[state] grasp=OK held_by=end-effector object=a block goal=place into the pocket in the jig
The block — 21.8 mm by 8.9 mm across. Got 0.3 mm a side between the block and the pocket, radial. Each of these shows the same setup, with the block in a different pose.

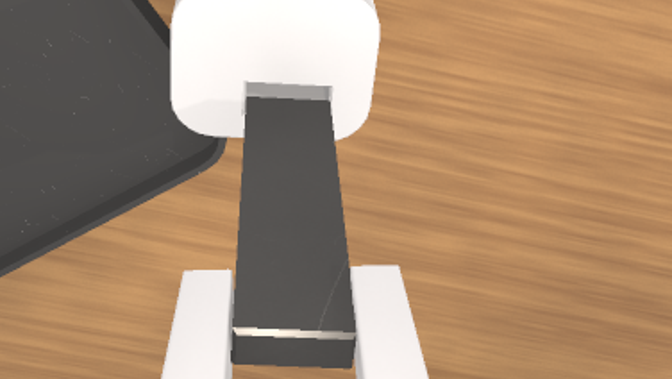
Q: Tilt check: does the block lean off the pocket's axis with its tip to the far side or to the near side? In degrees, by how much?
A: 0 degrees

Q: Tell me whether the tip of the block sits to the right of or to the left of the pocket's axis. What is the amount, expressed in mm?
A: 0 mm

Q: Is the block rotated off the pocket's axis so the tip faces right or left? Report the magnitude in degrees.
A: 0 degrees

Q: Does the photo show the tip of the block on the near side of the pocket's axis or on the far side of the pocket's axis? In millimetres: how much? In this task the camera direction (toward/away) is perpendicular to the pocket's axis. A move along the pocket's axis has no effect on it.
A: 0 mm

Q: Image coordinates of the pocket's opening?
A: (287, 101)

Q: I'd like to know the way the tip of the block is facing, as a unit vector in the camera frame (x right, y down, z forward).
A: [-0.01, -0.45, 0.89]

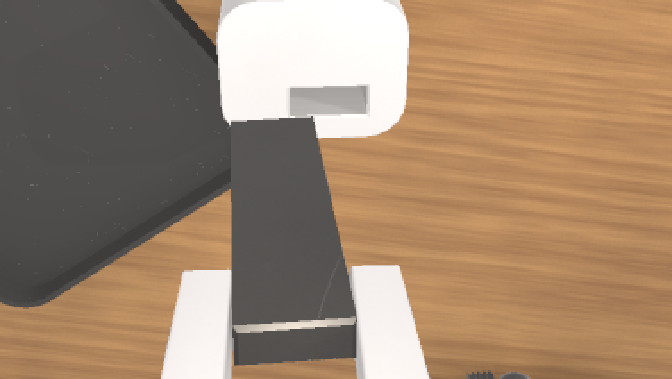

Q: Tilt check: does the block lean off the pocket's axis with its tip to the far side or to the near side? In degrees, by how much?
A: Far side, 5 degrees

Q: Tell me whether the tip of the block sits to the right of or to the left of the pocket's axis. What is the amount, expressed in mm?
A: Left, 16 mm

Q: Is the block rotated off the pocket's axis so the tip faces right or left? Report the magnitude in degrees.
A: Left, 3 degrees

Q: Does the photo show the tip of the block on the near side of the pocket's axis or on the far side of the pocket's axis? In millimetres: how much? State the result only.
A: Near side, 4 mm

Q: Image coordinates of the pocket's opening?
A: (328, 102)

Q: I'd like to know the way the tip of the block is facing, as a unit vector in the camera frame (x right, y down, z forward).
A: [-0.07, -0.36, 0.93]

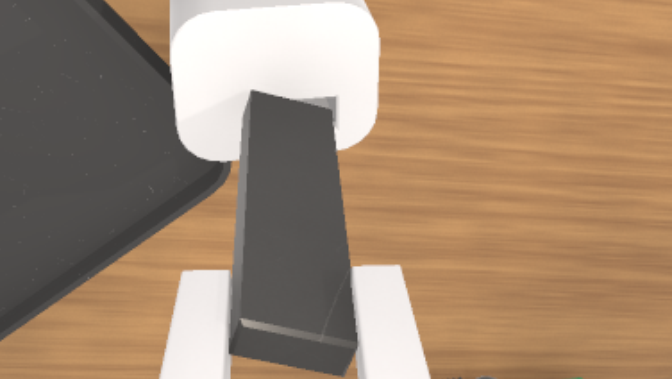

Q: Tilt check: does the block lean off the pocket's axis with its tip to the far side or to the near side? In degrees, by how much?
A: Far side, 2 degrees

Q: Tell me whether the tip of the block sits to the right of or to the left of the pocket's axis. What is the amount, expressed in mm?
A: Left, 2 mm

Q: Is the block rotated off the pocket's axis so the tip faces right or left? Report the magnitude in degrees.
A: Right, 6 degrees

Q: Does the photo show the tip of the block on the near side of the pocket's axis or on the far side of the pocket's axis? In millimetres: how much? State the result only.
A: Near side, 3 mm

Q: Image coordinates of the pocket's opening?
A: (294, 117)

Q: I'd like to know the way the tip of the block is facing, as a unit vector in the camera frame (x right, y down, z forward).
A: [-0.01, -0.45, 0.89]

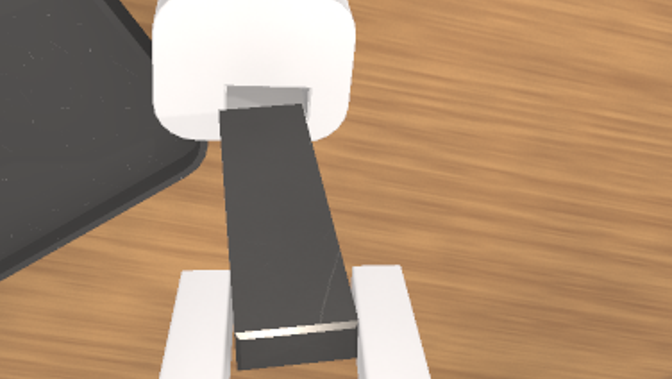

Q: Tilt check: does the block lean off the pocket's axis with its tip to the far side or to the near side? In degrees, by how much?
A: Far side, 1 degree

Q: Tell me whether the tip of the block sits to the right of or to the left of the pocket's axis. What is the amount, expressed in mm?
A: Left, 2 mm

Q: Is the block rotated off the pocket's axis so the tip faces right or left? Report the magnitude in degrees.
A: Left, 3 degrees

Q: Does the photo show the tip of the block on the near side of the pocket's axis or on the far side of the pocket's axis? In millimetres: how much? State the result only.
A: Near side, 1 mm

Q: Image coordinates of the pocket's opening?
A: (267, 103)

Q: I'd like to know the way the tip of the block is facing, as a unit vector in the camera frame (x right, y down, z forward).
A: [-0.11, -0.41, 0.90]

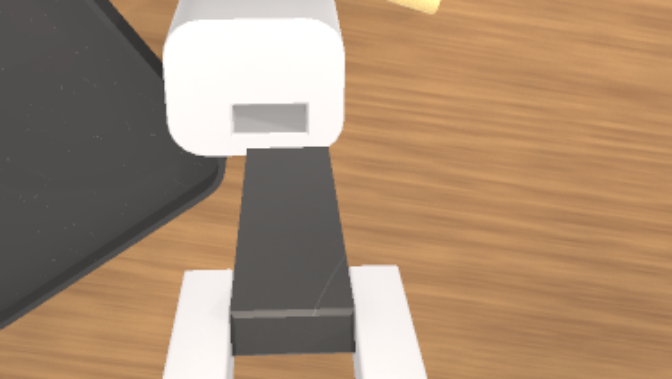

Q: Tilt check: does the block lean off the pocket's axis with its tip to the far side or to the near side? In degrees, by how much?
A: Far side, 8 degrees

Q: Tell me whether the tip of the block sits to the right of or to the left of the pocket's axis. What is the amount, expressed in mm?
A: Right, 5 mm

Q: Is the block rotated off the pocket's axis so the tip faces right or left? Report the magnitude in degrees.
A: 0 degrees

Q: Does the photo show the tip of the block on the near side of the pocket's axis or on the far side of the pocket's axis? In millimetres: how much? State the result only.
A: Near side, 2 mm

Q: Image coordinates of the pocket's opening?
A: (269, 119)

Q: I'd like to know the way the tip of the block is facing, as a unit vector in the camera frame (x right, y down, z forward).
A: [-0.01, -0.23, 0.97]

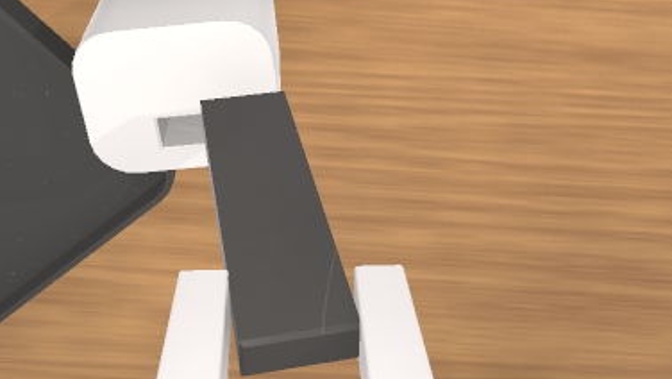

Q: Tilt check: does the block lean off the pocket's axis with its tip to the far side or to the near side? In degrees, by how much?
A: 0 degrees

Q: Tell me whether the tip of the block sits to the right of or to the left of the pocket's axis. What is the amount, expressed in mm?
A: Right, 11 mm

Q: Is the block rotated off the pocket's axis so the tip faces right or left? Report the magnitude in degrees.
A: Left, 10 degrees

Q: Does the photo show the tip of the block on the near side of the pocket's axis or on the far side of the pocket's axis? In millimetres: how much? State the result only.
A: Near side, 14 mm

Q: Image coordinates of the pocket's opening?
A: (199, 130)

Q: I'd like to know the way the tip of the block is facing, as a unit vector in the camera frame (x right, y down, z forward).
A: [-0.18, -0.46, 0.87]

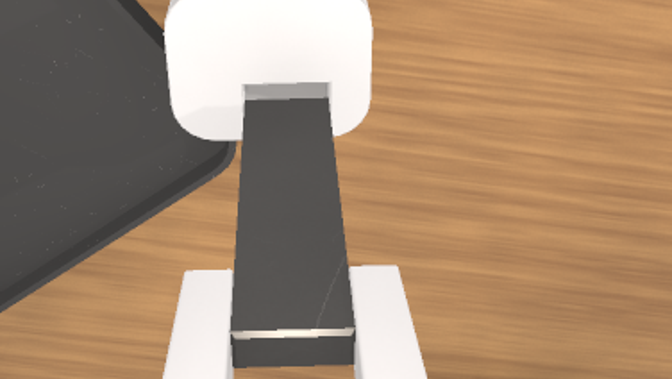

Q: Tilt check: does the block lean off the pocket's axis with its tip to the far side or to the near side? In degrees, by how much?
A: 0 degrees

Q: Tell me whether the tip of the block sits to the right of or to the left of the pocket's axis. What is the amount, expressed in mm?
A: 0 mm

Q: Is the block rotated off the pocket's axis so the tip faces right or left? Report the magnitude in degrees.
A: 0 degrees

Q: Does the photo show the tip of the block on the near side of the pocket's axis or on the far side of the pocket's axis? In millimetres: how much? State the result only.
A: 0 mm

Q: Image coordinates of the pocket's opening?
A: (286, 100)

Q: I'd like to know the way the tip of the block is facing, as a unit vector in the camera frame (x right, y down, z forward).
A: [-0.01, -0.45, 0.89]

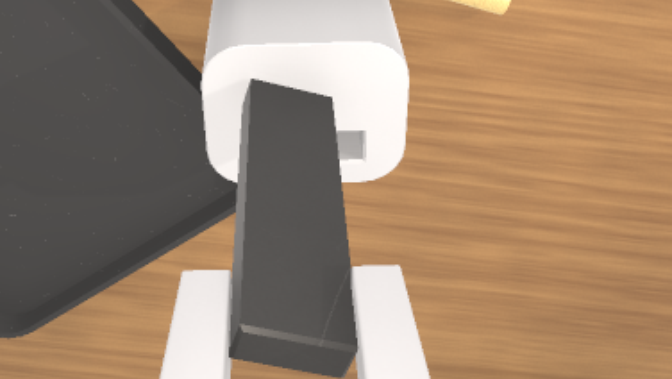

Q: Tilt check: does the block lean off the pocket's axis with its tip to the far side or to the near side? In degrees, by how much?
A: Near side, 1 degree

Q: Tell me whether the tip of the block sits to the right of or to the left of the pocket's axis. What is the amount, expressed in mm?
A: Left, 8 mm

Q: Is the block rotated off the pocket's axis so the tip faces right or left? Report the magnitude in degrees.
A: 0 degrees

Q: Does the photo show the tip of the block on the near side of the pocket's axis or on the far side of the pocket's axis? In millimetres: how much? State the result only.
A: Near side, 16 mm

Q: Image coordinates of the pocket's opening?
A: (321, 147)

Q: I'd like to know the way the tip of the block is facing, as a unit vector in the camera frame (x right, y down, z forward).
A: [-0.01, -0.50, 0.87]
